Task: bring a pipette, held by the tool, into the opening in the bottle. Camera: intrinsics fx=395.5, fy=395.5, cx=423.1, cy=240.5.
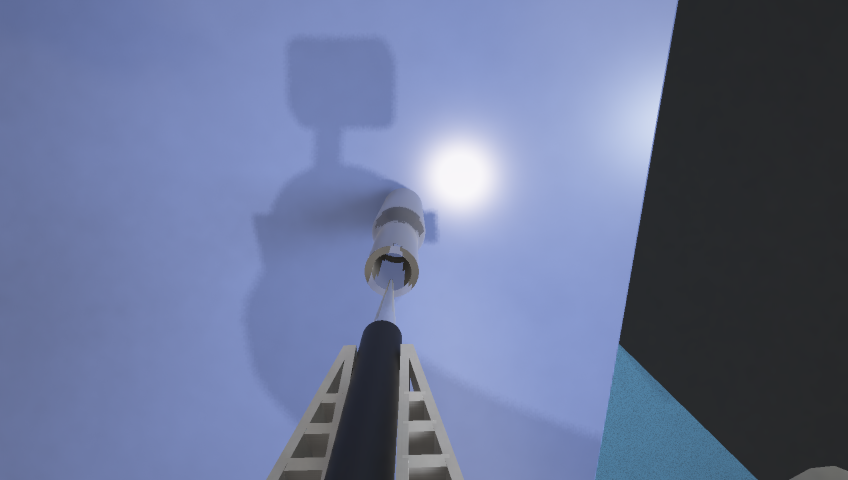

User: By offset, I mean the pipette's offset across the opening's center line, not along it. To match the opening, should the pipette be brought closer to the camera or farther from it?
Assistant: Closer
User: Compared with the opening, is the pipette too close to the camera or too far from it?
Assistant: Too far
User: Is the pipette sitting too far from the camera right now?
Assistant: Yes
